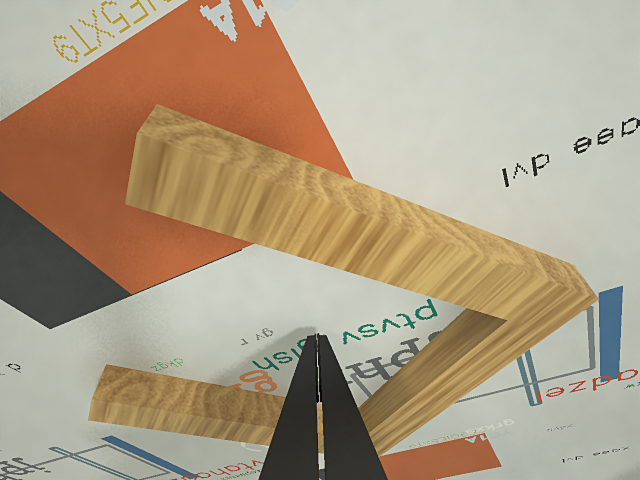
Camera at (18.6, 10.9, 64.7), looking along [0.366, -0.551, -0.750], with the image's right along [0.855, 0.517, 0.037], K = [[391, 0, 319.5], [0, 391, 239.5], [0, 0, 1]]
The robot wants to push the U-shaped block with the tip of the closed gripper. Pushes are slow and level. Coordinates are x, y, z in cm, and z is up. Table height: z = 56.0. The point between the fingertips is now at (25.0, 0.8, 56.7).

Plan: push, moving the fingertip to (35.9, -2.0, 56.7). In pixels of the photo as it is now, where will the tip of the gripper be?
(477, 431)

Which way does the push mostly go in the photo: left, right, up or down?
right

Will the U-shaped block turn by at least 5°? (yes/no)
no

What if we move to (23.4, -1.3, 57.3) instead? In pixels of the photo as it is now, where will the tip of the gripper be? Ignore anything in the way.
(250, 375)
